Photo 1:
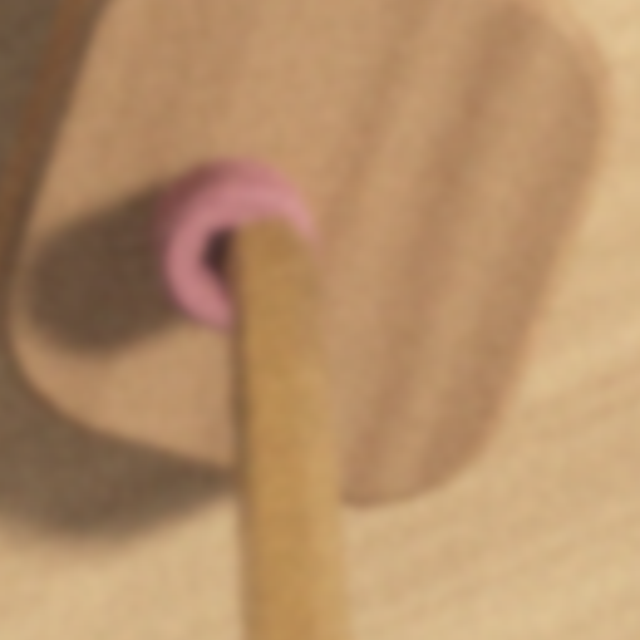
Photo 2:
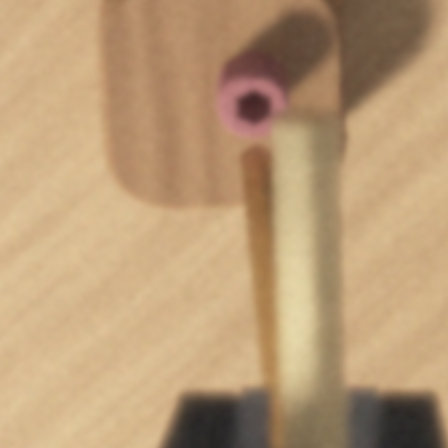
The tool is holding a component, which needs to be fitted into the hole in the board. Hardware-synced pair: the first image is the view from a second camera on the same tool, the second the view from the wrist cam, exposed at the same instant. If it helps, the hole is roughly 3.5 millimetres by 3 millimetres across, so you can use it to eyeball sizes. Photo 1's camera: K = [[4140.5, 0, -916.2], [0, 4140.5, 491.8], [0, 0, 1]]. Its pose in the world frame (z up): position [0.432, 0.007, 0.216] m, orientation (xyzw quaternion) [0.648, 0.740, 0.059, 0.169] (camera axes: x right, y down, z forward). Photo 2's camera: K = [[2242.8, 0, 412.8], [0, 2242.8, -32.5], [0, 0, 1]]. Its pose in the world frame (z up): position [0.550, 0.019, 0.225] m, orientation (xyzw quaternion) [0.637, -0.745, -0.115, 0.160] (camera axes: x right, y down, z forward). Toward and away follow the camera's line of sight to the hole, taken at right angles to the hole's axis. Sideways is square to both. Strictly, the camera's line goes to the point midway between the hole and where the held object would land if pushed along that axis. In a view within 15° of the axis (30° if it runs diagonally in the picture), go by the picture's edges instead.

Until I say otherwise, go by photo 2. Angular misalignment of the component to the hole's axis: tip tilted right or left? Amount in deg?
left, 1.1°

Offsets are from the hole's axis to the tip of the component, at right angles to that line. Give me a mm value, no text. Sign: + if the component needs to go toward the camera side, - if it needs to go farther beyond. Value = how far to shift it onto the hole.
2.0

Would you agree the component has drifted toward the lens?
No

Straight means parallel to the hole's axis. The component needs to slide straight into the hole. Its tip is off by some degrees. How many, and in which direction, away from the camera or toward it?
9.0 degrees, away from the camera.

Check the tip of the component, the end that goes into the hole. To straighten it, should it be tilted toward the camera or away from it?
Toward the camera
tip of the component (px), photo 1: (270, 249)
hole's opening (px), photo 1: (239, 261)
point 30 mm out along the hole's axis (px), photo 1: (323, 508)
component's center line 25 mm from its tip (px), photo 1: (291, 563)
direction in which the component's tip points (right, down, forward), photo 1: [0.22, -0.44, 0.87]
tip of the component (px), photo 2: (257, 161)
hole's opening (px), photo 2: (253, 107)
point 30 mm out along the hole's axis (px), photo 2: (265, 294)
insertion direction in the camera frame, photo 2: [-0.09, -0.38, 0.92]
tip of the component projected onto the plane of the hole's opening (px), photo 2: (255, 129)
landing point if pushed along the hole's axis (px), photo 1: (256, 211)

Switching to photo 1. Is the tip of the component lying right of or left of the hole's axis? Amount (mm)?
right, 1.2 mm

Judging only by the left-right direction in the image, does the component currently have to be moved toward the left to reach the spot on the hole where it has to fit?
Yes
